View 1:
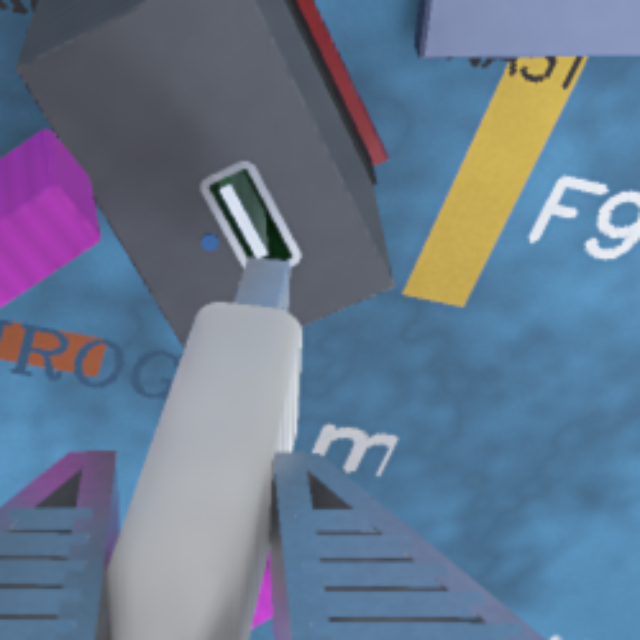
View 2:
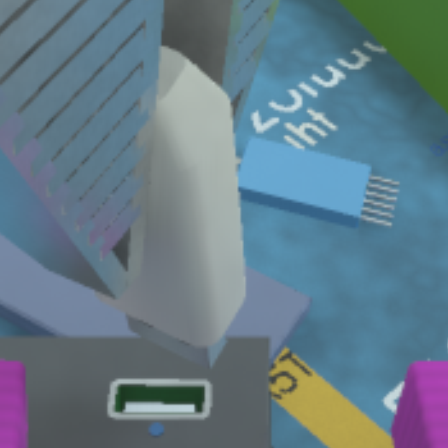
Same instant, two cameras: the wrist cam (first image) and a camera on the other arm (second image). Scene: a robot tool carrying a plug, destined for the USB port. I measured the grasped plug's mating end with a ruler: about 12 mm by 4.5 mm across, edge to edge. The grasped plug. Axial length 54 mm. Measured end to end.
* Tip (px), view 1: (267, 306)
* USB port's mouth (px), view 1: (251, 222)
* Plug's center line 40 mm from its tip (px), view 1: (191, 573)
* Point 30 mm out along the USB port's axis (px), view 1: (257, 360)
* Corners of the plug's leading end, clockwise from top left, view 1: (247, 255), (291, 260), (286, 354), (245, 350)
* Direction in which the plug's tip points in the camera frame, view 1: [0.20, -0.63, 0.75]
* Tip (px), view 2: (177, 336)
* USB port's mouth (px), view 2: (159, 399)
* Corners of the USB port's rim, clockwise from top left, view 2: (117, 384), (205, 385), (203, 413), (113, 412)
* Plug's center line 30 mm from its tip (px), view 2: (153, 208)
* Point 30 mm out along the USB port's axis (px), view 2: (138, 249)
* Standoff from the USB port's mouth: 0.014 m
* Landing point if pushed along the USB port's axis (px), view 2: (184, 399)
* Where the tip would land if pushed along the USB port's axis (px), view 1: (264, 247)
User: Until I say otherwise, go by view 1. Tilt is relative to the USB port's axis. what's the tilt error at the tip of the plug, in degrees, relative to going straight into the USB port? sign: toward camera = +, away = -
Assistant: +5°
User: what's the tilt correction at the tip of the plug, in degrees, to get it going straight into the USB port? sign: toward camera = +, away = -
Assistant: -5°
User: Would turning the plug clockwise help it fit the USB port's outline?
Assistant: No.
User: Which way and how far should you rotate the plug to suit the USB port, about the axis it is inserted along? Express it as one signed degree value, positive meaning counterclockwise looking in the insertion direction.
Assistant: +28°
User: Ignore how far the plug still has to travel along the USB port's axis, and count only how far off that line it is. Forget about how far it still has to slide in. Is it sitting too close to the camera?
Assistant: No
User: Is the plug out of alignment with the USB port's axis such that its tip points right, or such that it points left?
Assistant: Right
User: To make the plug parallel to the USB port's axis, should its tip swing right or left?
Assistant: Left
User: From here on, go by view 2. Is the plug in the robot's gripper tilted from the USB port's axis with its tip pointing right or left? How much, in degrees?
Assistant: Right, 2 deg
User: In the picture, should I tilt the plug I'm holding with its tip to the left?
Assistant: Yes
